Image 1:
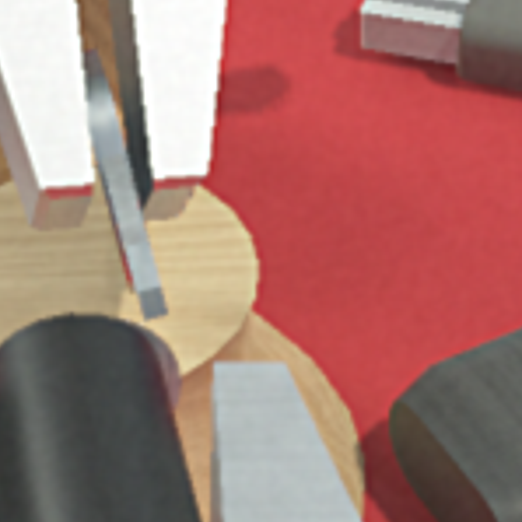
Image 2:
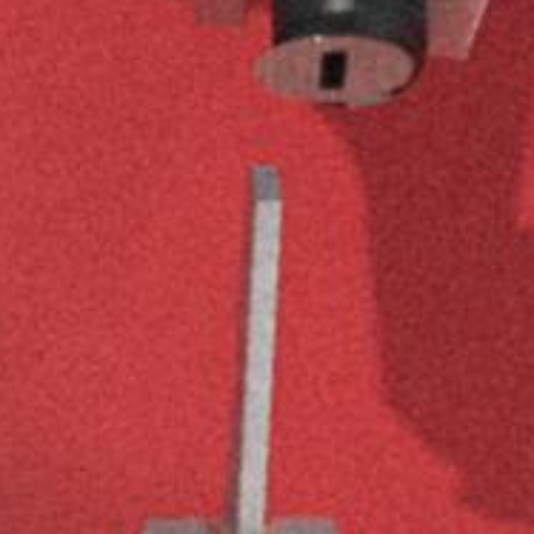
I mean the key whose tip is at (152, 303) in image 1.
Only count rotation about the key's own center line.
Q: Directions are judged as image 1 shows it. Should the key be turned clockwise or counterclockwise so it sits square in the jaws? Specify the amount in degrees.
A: 11 deg clockwise
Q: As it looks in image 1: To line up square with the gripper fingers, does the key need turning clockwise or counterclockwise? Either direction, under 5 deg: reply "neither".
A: clockwise
